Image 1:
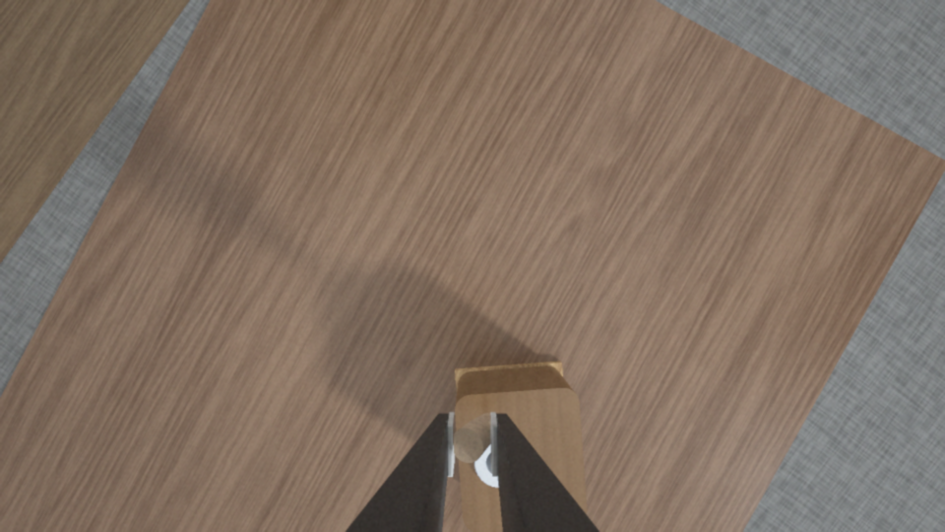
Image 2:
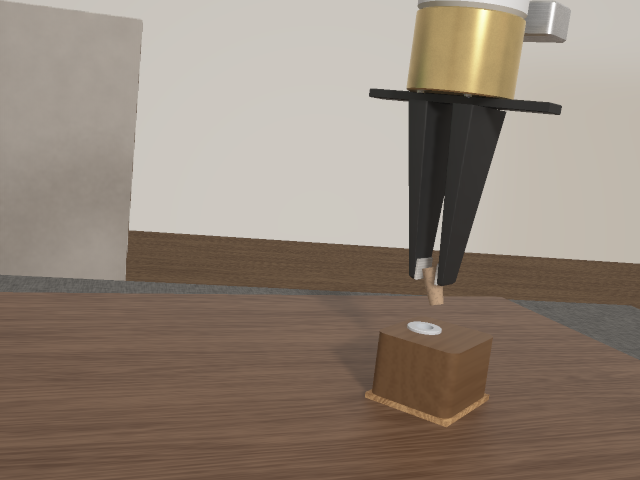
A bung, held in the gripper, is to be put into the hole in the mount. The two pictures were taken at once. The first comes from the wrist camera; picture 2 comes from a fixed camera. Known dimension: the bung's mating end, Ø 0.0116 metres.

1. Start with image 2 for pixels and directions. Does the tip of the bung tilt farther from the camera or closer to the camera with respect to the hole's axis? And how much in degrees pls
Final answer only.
Closer, 13 degrees

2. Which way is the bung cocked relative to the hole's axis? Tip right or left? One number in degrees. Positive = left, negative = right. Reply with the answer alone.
-16

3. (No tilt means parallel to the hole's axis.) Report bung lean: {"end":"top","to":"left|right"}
{"end":"top","to":"left"}

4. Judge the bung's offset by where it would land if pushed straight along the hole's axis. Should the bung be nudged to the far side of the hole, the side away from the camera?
No
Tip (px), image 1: [488, 424]
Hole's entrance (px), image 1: [499, 462]
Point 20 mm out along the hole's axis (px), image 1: [502, 486]
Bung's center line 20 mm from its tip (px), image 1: [471, 440]
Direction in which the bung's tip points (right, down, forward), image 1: [0.35, 0.03, 0.94]
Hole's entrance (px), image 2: [424, 326]
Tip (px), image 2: [436, 304]
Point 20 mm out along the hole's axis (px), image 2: [428, 296]
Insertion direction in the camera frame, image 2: [-0.11, 0.98, 0.16]
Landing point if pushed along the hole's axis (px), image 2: [434, 319]
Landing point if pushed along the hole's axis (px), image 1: [488, 415]
